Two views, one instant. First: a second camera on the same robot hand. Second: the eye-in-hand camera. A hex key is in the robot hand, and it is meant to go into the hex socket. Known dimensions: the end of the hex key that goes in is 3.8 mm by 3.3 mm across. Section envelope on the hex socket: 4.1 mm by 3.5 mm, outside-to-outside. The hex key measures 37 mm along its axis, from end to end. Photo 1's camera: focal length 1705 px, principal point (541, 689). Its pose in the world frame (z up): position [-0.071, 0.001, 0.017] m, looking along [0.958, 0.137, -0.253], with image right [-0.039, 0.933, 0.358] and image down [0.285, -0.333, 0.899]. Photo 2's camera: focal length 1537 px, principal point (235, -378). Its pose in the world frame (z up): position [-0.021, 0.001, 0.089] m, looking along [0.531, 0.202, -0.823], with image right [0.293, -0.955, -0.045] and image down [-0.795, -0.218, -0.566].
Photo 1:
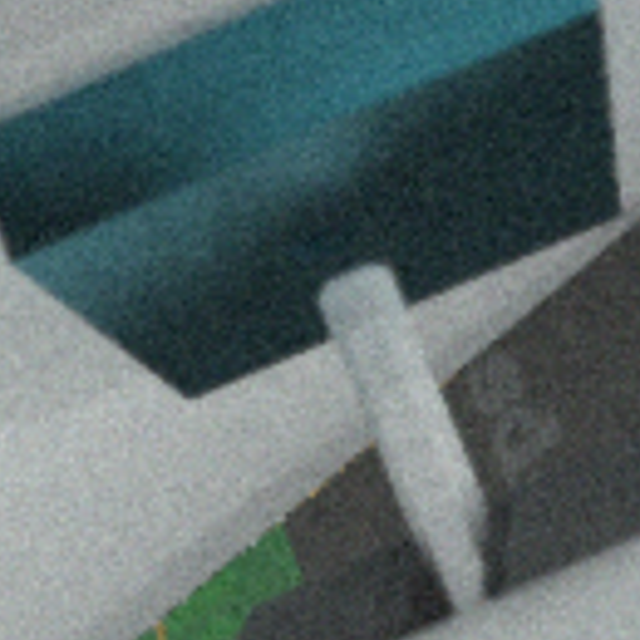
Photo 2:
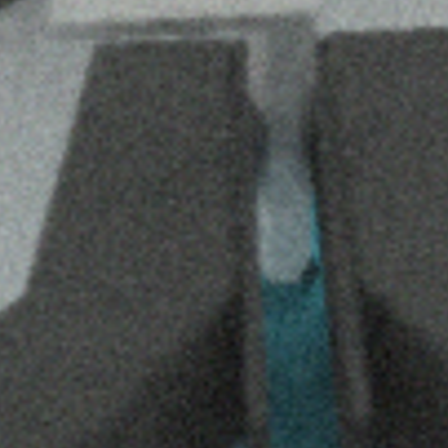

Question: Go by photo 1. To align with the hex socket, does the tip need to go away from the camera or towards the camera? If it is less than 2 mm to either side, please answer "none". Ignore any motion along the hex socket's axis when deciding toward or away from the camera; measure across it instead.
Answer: none

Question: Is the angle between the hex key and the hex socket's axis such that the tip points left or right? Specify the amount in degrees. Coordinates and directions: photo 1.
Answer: 0°

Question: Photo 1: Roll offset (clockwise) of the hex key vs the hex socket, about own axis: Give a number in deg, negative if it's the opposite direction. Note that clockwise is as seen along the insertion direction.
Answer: -8

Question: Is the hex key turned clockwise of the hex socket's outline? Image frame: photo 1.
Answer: No.
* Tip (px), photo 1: (351, 281)
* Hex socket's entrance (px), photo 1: (322, 243)
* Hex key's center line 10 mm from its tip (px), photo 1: (429, 470)
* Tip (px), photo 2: (283, 258)
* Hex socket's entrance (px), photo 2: (292, 269)
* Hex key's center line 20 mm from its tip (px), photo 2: (282, 124)
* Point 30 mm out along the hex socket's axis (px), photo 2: (292, 58)
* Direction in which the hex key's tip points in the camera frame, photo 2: [0.03, 0.70, 0.71]
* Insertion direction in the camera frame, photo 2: [0.03, 0.70, 0.71]
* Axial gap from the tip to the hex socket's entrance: 2.4 mm
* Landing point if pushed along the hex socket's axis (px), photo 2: (283, 272)
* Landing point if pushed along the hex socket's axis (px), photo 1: (333, 236)
